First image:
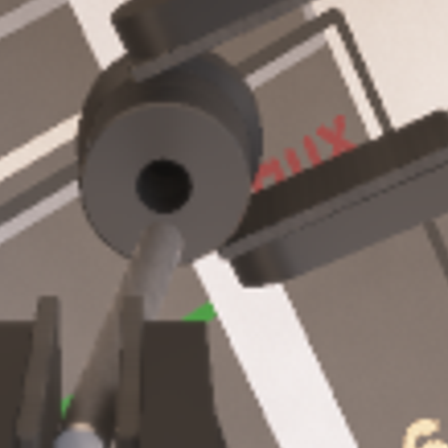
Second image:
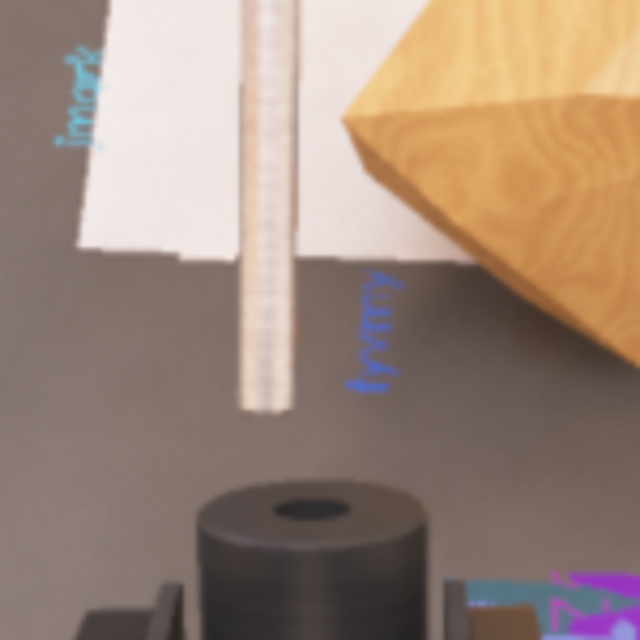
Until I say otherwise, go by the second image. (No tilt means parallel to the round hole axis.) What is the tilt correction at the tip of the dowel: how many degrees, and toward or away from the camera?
4° away from the camera
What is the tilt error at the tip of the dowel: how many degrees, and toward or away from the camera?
4° toward the camera
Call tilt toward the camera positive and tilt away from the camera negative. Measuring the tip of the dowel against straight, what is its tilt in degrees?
+4°
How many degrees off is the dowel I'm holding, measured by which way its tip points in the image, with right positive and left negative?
-2°
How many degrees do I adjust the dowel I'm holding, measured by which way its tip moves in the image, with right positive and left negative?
2°
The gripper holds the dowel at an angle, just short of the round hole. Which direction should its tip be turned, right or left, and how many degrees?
Right, 2 degrees
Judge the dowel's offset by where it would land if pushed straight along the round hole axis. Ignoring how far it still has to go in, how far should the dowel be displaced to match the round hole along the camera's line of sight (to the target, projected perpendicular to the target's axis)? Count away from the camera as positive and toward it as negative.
-2 mm
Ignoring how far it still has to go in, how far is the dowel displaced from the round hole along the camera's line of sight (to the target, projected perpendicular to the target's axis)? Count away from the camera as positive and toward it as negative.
+2 mm
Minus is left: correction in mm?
3 mm
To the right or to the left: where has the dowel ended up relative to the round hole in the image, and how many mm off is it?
To the left, 3 mm
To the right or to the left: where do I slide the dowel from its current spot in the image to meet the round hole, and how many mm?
To the right, 3 mm
